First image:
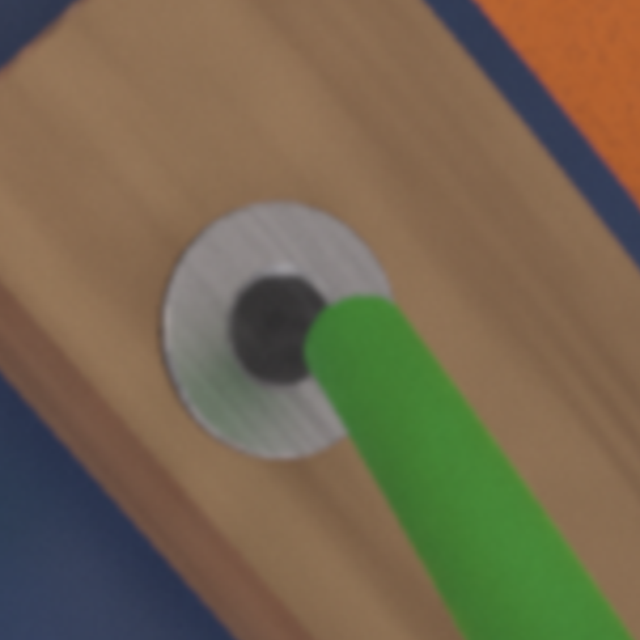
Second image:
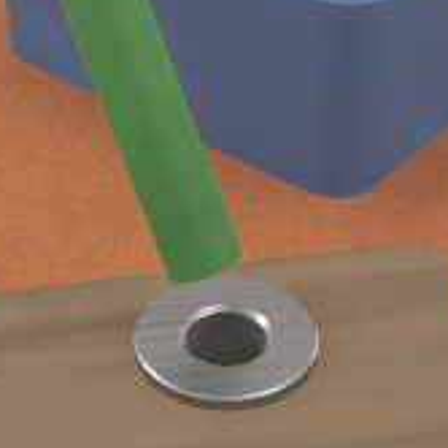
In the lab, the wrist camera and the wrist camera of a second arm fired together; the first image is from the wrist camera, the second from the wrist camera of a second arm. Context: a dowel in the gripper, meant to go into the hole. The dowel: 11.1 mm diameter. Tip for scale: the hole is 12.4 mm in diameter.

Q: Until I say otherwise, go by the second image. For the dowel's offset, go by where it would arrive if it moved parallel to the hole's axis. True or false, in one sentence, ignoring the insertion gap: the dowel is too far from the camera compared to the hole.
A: False, it is not too far from the camera.
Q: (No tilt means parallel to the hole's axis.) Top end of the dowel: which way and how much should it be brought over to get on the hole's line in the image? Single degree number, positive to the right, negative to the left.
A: 20°
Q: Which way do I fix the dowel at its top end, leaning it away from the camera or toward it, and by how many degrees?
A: Toward the camera, 21°
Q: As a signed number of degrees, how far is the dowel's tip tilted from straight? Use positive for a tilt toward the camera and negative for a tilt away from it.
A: +21°
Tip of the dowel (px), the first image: [357, 343]
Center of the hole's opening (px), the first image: [285, 329]
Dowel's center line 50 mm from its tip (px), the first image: [535, 621]
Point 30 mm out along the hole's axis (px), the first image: [411, 312]
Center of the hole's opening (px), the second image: [226, 334]
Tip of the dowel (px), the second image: [205, 266]
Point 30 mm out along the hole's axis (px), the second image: [228, 166]
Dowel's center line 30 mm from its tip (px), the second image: [129, 67]
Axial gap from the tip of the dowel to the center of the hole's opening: 13.5 mm
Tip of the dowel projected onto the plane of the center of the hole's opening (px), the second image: [205, 337]
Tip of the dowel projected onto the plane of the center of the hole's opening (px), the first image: [304, 349]
